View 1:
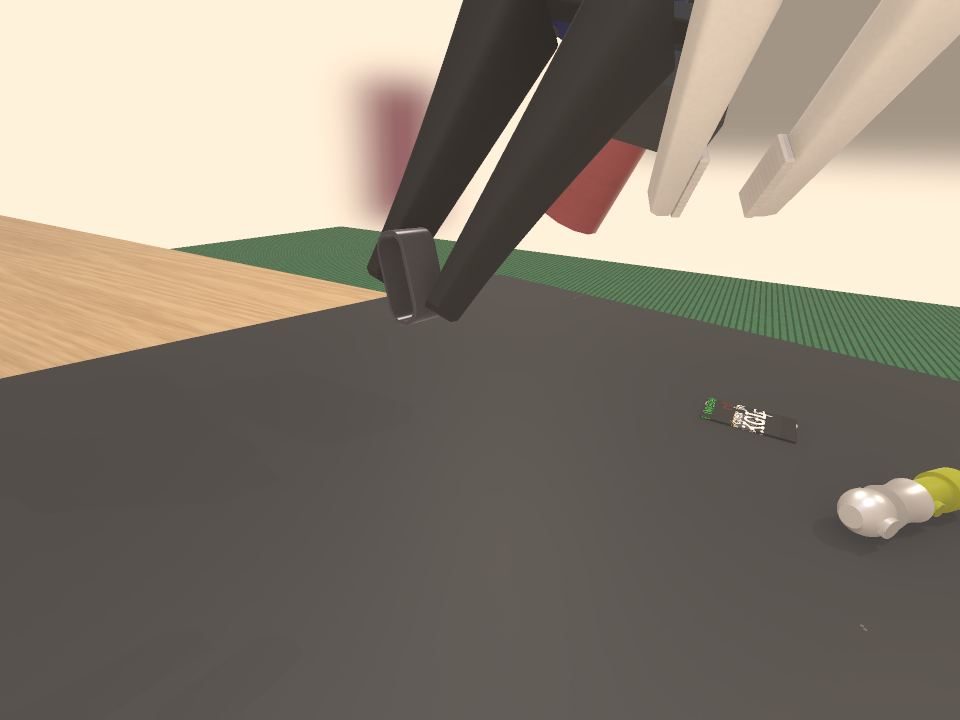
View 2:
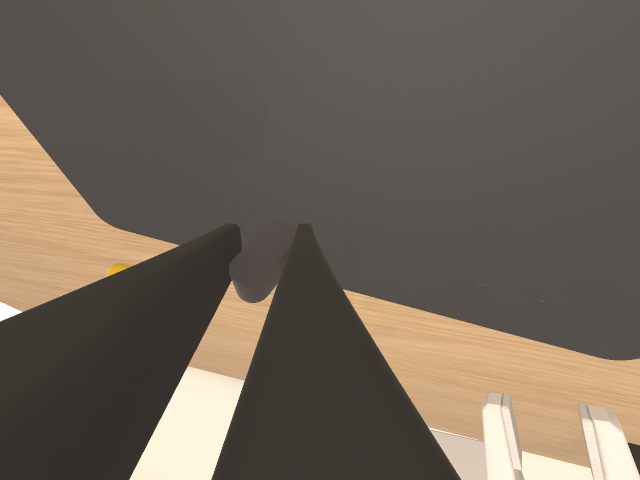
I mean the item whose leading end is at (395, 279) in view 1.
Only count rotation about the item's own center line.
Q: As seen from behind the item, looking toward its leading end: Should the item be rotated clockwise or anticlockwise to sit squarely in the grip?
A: Anticlockwise
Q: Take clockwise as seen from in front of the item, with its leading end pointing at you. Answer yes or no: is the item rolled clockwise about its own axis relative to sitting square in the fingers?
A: No
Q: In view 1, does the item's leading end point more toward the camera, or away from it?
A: Toward
